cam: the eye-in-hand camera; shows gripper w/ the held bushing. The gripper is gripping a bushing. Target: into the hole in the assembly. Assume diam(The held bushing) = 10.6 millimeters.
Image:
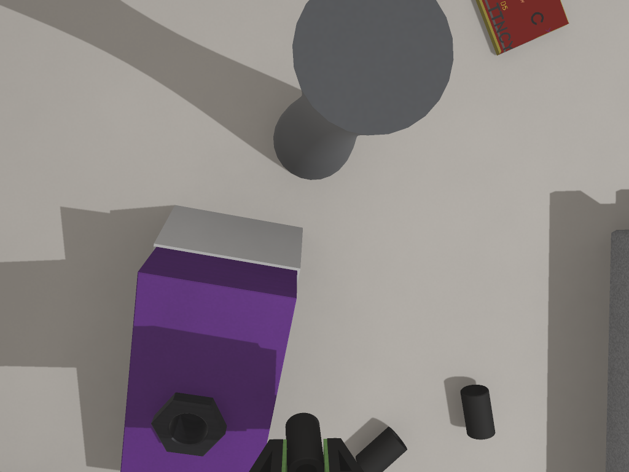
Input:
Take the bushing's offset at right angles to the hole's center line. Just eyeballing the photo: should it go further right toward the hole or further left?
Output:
It should go further left.
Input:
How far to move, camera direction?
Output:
7 mm away from the camera.
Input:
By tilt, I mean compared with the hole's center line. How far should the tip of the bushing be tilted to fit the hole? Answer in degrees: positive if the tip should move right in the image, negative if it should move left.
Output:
+4°
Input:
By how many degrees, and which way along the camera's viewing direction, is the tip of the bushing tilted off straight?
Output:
3° toward the camera
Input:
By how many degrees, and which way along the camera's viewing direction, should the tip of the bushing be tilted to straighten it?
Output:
3° away from the camera
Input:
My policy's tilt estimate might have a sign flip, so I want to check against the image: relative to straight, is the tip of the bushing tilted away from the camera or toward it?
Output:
The tip is tilted toward the camera.
